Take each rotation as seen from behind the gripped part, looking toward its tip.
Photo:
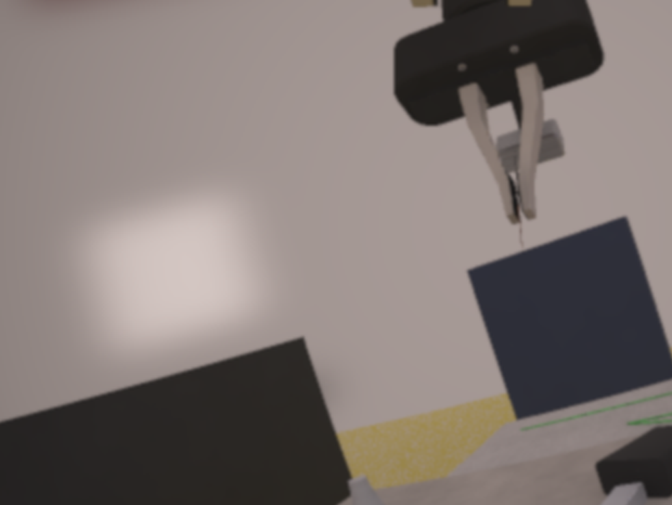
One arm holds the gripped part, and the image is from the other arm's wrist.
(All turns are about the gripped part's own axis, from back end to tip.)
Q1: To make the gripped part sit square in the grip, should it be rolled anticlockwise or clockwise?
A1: Clockwise
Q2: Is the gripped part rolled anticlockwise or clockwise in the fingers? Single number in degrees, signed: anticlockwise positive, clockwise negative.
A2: 16.5
